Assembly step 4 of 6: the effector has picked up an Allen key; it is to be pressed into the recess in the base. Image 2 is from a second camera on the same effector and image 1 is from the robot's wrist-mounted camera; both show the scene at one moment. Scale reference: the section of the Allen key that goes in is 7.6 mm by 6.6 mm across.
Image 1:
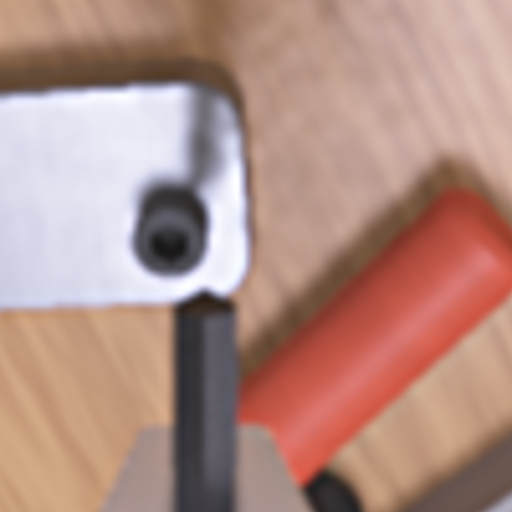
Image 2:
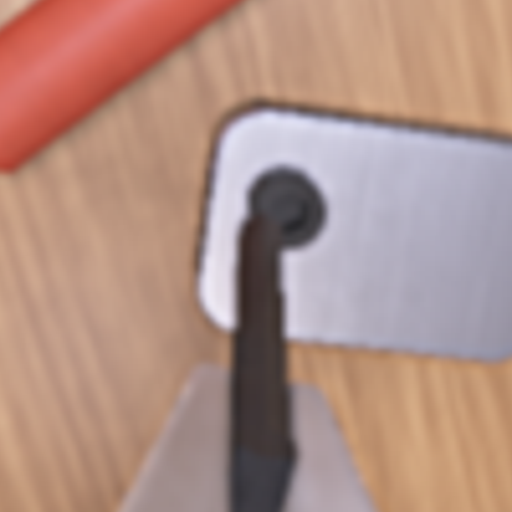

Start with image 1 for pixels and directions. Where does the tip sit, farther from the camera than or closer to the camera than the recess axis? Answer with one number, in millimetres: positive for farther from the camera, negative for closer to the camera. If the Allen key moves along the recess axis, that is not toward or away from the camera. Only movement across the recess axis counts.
-1.2
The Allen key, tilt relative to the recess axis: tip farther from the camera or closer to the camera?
Farther
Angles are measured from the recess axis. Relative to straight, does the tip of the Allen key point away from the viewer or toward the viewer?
away
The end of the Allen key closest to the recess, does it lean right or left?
It leans left.
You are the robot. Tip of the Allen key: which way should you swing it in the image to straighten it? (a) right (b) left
a
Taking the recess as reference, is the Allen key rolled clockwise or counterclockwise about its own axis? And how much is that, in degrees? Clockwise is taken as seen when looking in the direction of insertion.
4° clockwise
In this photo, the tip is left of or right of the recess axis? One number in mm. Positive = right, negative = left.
7.3
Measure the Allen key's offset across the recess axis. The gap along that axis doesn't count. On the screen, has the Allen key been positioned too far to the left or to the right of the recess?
It has been positioned too far to the right.
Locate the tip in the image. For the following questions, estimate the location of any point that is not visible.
[204, 307]
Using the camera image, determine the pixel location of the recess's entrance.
[169, 245]
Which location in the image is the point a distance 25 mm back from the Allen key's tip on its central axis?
[204, 366]
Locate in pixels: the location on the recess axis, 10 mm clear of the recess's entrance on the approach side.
[164, 270]
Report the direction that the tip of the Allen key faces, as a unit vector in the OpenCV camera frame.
[0.00, -0.39, 0.92]
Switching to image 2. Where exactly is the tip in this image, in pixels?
[258, 233]
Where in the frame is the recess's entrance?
[289, 213]
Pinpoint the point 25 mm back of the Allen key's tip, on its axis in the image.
[258, 290]
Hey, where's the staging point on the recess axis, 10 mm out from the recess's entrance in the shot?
[295, 225]
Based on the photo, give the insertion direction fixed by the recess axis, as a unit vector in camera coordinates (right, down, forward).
[-0.09, -0.29, 0.95]
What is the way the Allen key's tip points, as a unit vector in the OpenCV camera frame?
[0.00, -0.39, 0.92]
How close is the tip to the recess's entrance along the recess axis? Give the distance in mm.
23.2 mm
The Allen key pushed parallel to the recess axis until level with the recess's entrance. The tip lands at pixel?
[246, 204]
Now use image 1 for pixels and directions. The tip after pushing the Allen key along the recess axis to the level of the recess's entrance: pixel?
[213, 246]
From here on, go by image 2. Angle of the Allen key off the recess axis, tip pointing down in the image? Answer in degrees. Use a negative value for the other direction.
-6
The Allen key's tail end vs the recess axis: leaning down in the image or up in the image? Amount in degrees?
6° down
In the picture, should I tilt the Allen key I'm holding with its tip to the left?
Yes
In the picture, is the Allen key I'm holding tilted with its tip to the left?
No
